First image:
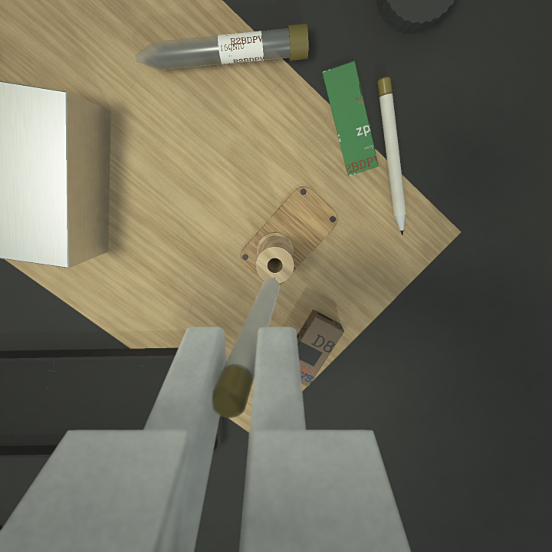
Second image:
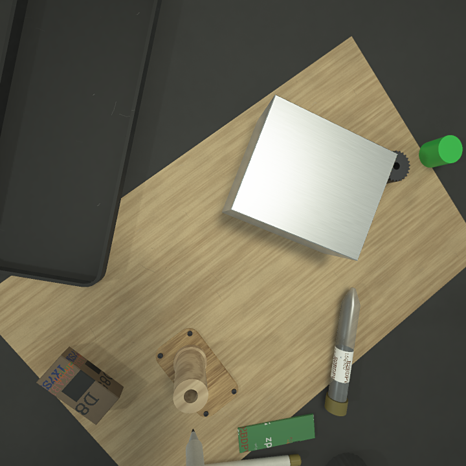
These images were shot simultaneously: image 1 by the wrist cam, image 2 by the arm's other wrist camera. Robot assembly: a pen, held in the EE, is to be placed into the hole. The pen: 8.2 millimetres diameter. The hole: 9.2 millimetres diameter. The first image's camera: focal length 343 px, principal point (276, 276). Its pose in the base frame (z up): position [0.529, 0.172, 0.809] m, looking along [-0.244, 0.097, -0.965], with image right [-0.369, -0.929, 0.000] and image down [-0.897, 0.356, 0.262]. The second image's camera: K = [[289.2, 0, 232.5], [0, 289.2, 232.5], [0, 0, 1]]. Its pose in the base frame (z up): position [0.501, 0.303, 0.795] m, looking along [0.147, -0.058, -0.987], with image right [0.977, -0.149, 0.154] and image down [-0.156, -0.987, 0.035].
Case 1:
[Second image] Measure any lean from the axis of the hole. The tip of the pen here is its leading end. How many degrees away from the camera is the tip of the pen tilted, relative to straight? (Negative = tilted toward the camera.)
5°
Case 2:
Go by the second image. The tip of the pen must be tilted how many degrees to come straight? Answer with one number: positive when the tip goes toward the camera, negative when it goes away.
+5°
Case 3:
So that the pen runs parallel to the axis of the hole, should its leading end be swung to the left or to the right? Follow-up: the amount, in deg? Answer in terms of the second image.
1° right
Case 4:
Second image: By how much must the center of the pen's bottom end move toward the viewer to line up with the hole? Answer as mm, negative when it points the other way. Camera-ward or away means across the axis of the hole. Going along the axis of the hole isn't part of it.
0.0
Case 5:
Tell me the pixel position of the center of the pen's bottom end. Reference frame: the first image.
(274, 278)
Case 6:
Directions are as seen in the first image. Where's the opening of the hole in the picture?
(274, 265)
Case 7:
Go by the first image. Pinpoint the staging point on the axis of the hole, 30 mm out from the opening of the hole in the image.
(274, 279)
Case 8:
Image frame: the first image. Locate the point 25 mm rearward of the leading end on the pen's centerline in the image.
(268, 293)
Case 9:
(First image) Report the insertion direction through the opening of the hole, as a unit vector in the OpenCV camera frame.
[0.00, -0.26, 0.97]
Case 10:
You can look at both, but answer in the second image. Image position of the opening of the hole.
(190, 396)
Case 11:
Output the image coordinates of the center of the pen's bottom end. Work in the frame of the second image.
(193, 429)
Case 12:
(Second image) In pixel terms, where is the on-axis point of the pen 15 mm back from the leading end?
(194, 448)
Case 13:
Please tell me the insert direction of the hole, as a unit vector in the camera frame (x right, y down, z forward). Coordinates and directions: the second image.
[-0.15, -0.04, 0.99]
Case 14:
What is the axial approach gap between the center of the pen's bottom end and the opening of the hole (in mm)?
31.0
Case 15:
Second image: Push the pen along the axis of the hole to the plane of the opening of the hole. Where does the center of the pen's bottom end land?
(192, 396)
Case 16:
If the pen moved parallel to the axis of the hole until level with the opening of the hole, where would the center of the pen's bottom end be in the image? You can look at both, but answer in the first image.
(274, 264)
